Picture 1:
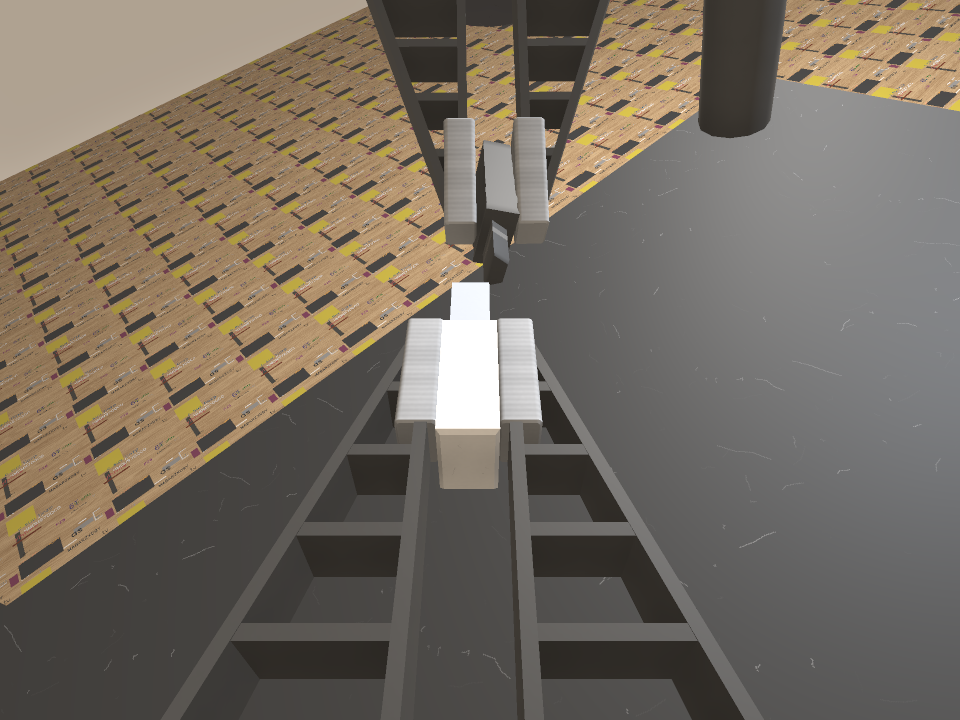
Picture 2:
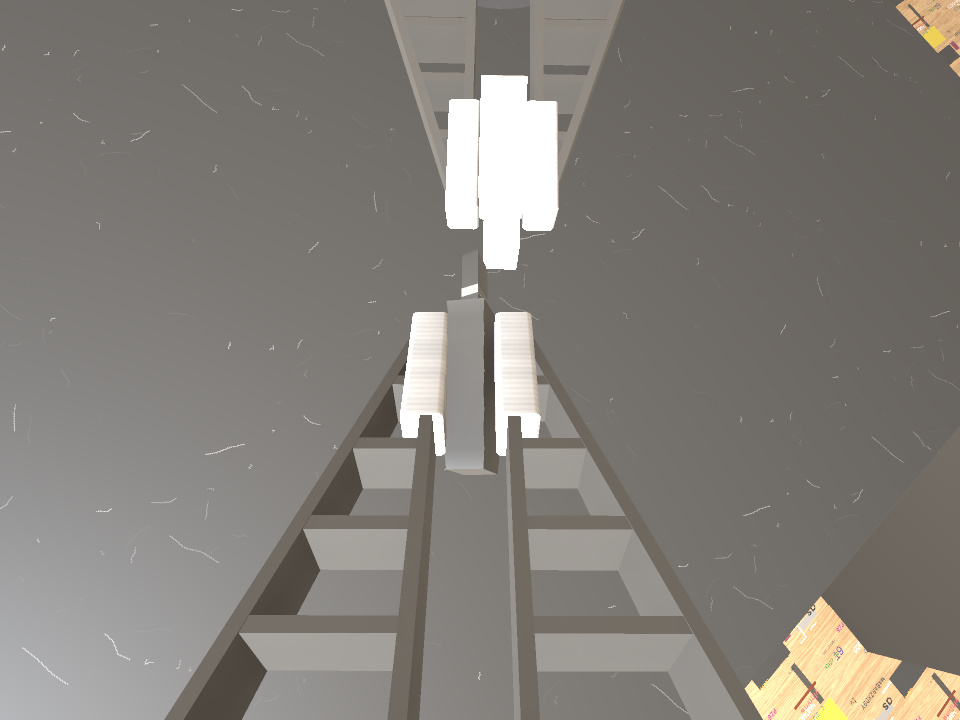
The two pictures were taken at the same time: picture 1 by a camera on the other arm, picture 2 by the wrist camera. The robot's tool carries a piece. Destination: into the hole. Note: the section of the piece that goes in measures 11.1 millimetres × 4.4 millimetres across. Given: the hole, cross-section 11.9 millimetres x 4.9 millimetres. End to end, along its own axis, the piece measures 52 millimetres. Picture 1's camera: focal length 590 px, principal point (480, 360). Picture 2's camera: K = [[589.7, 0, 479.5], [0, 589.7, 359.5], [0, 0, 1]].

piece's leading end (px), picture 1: (497, 272)
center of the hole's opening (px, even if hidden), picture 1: (471, 308)
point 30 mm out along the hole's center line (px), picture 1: (472, 242)
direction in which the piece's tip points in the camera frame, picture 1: [0.02, 0.73, -0.68]
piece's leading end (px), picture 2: (474, 258)
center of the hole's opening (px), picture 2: (500, 257)
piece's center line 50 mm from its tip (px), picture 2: (473, 464)
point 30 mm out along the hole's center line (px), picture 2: (498, 370)
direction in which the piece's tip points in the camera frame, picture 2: [0.00, -0.96, 0.26]
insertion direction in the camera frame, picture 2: [0.02, -0.98, 0.22]
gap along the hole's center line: 3.8 mm
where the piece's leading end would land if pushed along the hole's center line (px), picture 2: (474, 243)
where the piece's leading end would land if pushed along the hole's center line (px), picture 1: (497, 281)
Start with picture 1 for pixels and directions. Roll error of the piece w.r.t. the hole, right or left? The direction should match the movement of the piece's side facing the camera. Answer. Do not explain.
right
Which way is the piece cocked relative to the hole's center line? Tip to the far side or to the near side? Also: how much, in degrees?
far side, 3 degrees
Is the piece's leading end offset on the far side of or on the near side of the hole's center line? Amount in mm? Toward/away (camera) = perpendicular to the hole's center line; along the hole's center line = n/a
near side, 8.3 mm
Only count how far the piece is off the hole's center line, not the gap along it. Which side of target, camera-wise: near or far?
Near.
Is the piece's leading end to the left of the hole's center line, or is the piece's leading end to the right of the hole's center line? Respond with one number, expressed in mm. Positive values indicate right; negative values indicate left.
6.7
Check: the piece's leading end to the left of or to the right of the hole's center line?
right
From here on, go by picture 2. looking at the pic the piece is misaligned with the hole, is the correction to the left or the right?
to the right
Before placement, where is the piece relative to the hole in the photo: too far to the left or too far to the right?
It's too far to the left.
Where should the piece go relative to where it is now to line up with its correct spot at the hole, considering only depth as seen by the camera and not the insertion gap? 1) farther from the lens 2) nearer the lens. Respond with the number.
1
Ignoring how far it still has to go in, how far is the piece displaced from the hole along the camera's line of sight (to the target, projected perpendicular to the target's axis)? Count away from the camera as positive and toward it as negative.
-8.4 mm
